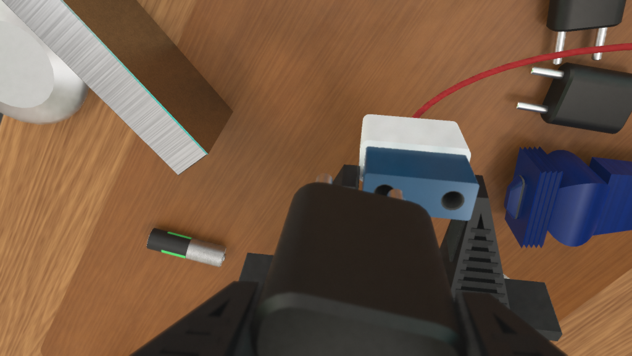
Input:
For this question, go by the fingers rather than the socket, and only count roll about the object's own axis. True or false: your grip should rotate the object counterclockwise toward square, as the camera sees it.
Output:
True

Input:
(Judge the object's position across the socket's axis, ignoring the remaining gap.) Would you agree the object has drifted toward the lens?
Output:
Yes

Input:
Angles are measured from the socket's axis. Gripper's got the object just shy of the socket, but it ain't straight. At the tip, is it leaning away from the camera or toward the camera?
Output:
Away

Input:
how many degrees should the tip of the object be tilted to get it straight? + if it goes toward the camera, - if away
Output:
+4°

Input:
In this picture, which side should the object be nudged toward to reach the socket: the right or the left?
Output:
It should be nudged toward the right.

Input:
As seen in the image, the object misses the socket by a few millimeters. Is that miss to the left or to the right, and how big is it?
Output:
To the left, 15.4 mm

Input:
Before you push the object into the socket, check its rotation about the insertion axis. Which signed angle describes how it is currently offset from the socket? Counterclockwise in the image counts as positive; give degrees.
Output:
-8°

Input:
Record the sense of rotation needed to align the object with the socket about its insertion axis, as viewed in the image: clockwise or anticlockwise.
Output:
anticlockwise
